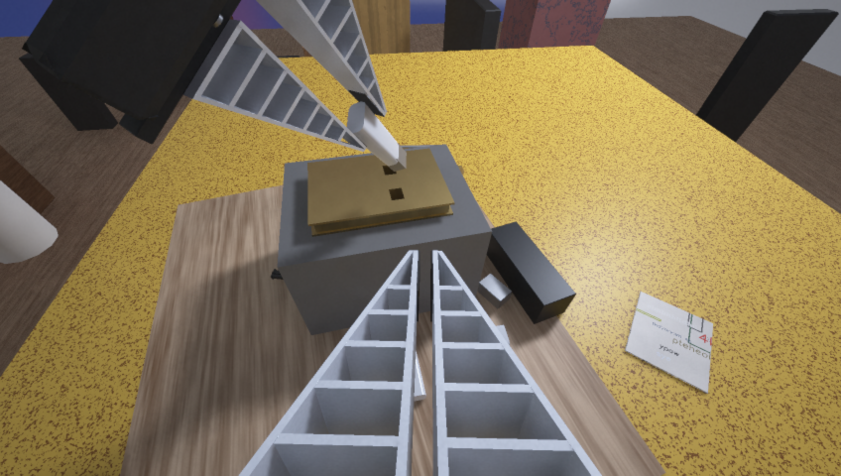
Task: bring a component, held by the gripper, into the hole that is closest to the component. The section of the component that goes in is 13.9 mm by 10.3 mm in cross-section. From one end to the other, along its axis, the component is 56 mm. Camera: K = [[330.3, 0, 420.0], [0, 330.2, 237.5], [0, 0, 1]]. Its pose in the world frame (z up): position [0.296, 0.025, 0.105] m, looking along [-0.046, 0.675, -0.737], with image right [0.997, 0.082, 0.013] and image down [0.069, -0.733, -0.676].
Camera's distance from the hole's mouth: 27.7 cm
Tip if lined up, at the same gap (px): [394, 161]
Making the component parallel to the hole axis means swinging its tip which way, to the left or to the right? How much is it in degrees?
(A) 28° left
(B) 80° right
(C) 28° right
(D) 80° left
A
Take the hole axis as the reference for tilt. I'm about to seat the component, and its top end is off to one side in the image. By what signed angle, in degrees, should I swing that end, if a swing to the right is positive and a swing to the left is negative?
28°
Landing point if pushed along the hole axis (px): [401, 195]
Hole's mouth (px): [396, 194]
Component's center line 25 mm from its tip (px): [382, 144]
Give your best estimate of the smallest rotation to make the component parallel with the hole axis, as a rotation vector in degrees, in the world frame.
[-24, 25, 0]
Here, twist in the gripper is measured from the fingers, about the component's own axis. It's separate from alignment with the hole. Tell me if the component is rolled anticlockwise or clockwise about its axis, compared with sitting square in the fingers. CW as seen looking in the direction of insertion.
Anticlockwise
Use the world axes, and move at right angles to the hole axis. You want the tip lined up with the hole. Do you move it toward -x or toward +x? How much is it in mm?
4.4 mm -x
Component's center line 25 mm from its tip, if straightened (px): [399, 132]
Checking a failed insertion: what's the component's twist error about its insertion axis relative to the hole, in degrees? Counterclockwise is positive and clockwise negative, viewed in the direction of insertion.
-19°
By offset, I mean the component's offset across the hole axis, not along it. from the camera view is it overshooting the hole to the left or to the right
to the right
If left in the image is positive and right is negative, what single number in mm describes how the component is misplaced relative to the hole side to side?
-4.2 mm
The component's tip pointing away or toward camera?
away
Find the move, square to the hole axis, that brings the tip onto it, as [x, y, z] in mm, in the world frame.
[-4.4, 1.1, 0.0]
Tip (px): [400, 162]
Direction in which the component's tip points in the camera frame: [0.43, 0.29, 0.85]
